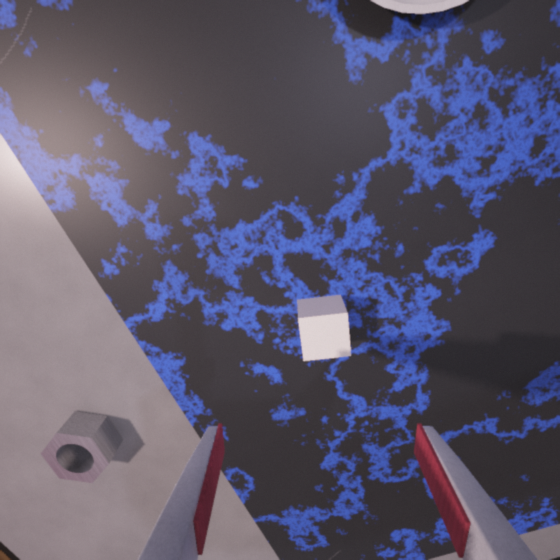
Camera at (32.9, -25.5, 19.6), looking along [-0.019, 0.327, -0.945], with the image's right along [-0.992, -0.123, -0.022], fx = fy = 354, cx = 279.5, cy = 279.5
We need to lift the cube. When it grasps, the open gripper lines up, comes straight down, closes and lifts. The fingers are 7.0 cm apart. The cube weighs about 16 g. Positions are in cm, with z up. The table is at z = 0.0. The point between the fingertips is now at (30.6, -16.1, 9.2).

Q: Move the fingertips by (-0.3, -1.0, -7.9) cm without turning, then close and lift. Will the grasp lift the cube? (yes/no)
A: yes
